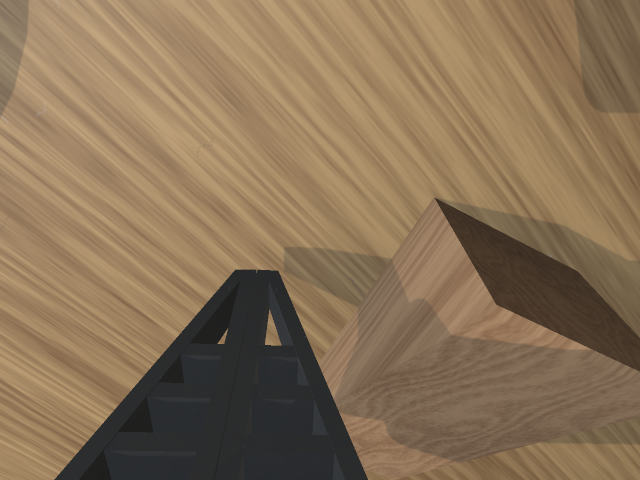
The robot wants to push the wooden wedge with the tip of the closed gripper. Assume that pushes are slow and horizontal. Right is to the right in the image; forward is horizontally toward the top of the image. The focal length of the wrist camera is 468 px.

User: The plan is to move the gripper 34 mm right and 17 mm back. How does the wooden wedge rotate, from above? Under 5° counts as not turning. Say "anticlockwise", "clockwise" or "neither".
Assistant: neither
